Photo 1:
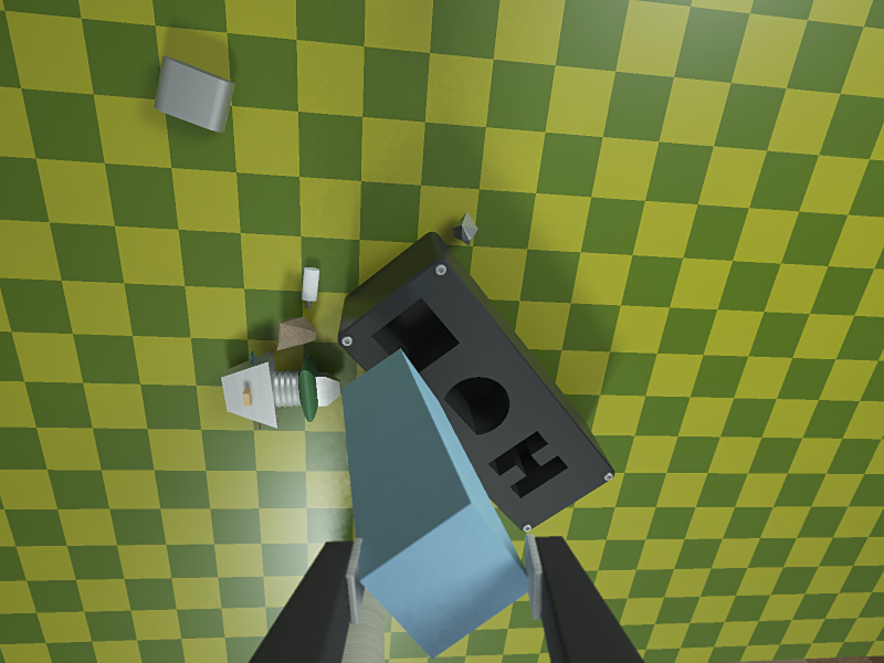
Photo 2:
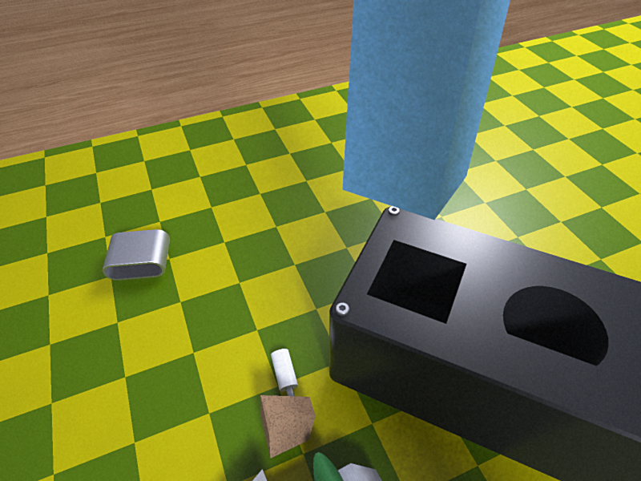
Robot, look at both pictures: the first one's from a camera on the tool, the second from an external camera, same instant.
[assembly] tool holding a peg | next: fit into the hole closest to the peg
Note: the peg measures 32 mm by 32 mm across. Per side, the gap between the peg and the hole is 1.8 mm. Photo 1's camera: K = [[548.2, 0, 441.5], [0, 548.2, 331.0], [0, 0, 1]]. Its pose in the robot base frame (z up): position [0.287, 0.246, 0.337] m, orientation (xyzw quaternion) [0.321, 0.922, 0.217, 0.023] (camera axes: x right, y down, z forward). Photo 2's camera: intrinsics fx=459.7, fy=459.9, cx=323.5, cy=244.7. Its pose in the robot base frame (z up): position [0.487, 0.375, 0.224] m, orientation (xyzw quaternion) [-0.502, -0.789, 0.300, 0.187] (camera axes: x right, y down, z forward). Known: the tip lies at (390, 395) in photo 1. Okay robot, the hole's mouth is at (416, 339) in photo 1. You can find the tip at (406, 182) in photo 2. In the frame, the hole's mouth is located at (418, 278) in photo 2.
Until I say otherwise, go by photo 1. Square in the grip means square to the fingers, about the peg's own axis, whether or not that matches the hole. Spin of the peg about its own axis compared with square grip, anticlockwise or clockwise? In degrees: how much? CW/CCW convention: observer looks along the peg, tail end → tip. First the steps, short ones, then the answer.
Across its tip, its midline runs from (361, 415) to (419, 375)
Square in the fingers, that would run from (355, 399) to (425, 391)
So it's rolled about 31° anticlockwise
=> 31° anticlockwise
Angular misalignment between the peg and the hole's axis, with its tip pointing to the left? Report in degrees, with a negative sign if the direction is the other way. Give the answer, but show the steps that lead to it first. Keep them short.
Tip at (390, 395)
50 mm back along its center line: (407, 446)
If it were straight, that would be at (392, 464)
The difference has a component of 16.1 px to the right
At about 2.7 px/mm, that's 16.1 / 2.7 = 6.0 mm
Its tail end leans asin(6.0 / 50) = 7° that way, so its tip points to the left
=> 7
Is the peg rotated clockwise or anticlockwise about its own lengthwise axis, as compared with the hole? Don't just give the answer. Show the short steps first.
Across its tip, its midline runs from (361, 415) to (419, 375)
Matched to the hole, that would run from (364, 417) to (417, 372)
So it's rolled about 6° clockwise
=> clockwise
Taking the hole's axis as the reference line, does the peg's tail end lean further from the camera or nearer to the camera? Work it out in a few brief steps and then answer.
If it were straight, the peg would be seen about 31° from end-on
It's seen about 23° from end-on
Its tail end leans 31 - 23 = 8° nearer to the camera, so its tip points further from the camera
=> nearer
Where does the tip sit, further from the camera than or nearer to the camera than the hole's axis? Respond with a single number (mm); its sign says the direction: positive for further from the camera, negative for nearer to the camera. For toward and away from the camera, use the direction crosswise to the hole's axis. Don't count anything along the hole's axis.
-2.0
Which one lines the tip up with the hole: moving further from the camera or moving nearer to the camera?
further
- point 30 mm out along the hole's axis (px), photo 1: (419, 364)
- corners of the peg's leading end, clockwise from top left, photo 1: (341, 389), (400, 348), (438, 401), (381, 440)
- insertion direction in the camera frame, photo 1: [-0.10, -0.41, 0.90]
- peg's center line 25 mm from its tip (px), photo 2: (417, 111)
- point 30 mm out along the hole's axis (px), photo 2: (429, 233)
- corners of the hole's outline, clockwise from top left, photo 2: (393, 239), (466, 263), (446, 324), (366, 294)
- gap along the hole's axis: 61.2 mm
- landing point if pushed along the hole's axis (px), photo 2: (388, 288)
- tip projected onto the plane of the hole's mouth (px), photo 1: (389, 338)
